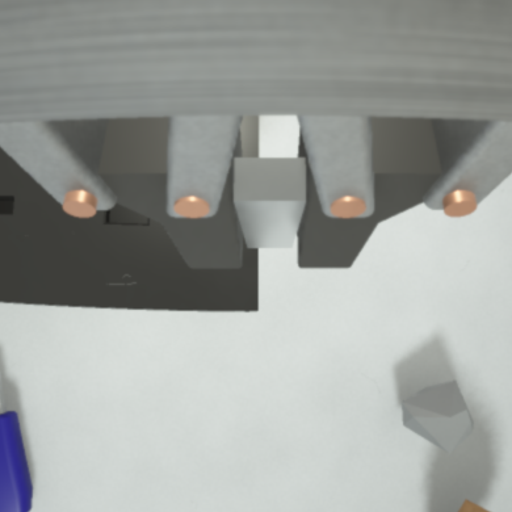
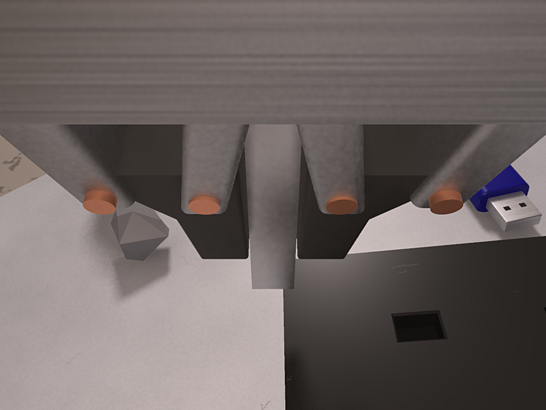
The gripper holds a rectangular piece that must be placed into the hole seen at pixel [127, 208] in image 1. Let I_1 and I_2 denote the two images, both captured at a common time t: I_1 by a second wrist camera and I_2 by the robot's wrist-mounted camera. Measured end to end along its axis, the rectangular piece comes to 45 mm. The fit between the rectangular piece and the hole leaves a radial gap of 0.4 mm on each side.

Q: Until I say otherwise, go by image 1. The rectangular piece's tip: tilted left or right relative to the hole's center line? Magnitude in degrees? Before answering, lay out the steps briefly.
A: Tip at (269, 234)
30 mm back along its center line: (269, 203)
If it were straight, that would be at (295, 206)
The difference has a component of 25.7 px left
At about 6.05 px/mm, that's 25.7 / 6.05 = 4.2 mm
Its upper end leans asin(4.2 / 30) = 8° that way, so its tip points right
So: Right, 8°
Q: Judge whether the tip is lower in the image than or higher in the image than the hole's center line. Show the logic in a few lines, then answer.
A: Tip at (269, 234), hole at (127, 208)
Gap along the axis ≈ 13.5 mm
Pushed straight in, it lands at (262, 242)
Its miss has a component of 30.2 px down in the image
Scale that way ≈ 4.09 px/mm
Offset = 30.2 / 4.09 = 7.4 mm
So: Lower
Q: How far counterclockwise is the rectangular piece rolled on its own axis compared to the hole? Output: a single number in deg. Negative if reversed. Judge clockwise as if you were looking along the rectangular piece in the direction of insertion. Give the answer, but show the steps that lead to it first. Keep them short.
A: Across its tip, its midline runs from (247, 234) to (292, 234)
Matched to the hole, that would run from (247, 234) to (292, 234)
So it's rolled about 0°
So: 0
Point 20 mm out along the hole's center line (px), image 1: (115, 189)
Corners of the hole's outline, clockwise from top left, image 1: (106, 194), (148, 195), (147, 223), (105, 222)
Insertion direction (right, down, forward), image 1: [-0.14, 0.20, 0.97]
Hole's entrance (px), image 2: (418, 325)
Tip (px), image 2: (272, 278)
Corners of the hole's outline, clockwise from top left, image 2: (393, 315), (437, 311), (445, 337), (399, 340)
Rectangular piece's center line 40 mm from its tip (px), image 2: (272, 139)
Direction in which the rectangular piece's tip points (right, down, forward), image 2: [0.00, 0.72, 0.70]
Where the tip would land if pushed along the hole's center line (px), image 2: (280, 310)
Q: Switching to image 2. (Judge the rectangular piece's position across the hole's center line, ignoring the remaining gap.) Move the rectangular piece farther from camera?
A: No
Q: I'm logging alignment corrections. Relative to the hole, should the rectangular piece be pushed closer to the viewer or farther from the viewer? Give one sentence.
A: It should be pushed closer to the viewer.
